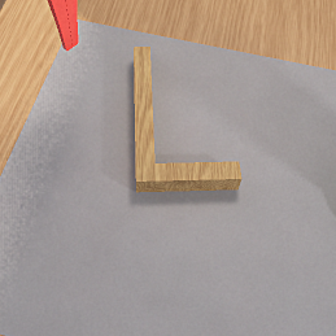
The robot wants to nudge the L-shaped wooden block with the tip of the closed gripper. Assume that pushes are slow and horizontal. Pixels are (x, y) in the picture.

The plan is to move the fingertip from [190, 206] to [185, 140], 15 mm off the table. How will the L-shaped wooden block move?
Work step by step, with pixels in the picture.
In the picture, it goes mostly up.
The center of mass is at [160, 133].
The push's line passes right of the center of mass.
Pushing up, right of the center of mass, turns it counterclockwise.
Answer: It slides, and turns counterclockwise by about 15° (seen from above).
